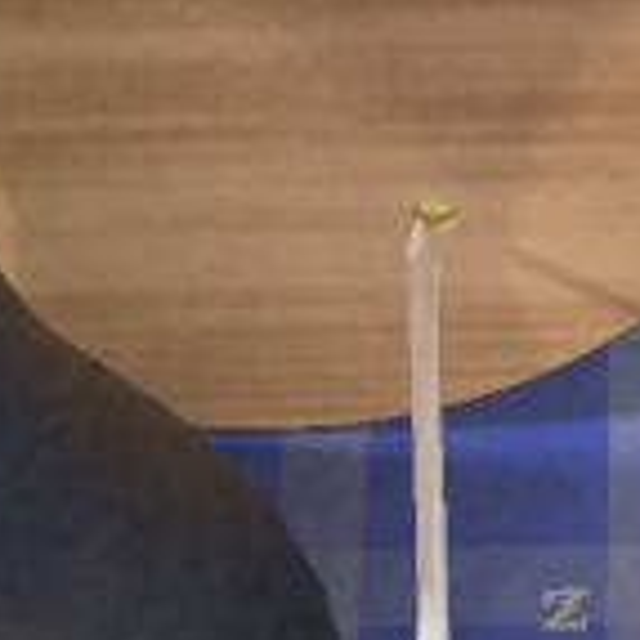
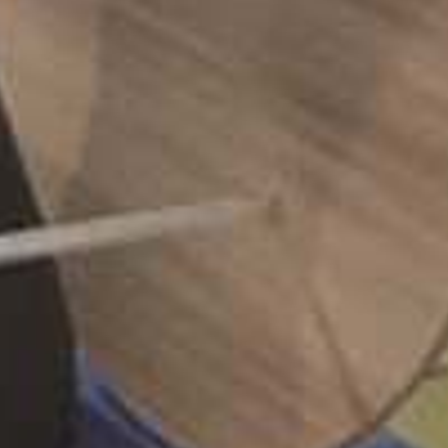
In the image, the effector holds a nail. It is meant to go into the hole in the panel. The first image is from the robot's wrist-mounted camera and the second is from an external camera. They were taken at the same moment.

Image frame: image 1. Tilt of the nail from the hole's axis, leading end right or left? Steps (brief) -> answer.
Leading end at (420, 220)
30 mm back along its center line: (430, 515)
If it were straight, that would be at (402, 517)
The difference has a component of 27.4 px right
At about 12.61 px/mm, that's 27.4 / 12.61 = 2.2 mm
Its back end leans asin(2.2 / 30) = 4° that way, so its leading end points left
Final answer: left
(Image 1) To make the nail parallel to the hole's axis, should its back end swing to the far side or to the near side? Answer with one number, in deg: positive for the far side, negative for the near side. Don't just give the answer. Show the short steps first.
Leading end at (420, 220)
30 mm back along its center line: (430, 515)
If it were straight, that would be at (402, 517)
The difference has a component of 3.9 px to the near side
At about 6.84 px/mm, that's 3.9 / 6.84 = 0.6 mm
Its back end leans asin(0.6 / 30) = 1° that way, so its leading end points to the far side
Final answer: 1
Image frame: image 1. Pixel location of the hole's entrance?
(434, 215)
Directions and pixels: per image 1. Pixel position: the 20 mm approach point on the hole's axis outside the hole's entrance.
(423, 407)
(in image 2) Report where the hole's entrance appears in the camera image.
(277, 215)
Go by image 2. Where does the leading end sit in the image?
(261, 206)
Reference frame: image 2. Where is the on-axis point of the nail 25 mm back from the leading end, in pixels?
(30, 245)
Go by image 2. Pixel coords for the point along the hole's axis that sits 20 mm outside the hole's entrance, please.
(86, 242)
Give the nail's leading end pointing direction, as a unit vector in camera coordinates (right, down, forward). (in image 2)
[0.85, -0.24, 0.47]
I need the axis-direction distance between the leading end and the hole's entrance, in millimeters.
1.1 mm
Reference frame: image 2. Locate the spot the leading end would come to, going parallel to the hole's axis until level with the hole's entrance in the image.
(271, 205)
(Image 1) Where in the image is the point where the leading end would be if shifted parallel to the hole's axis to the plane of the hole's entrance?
(420, 210)
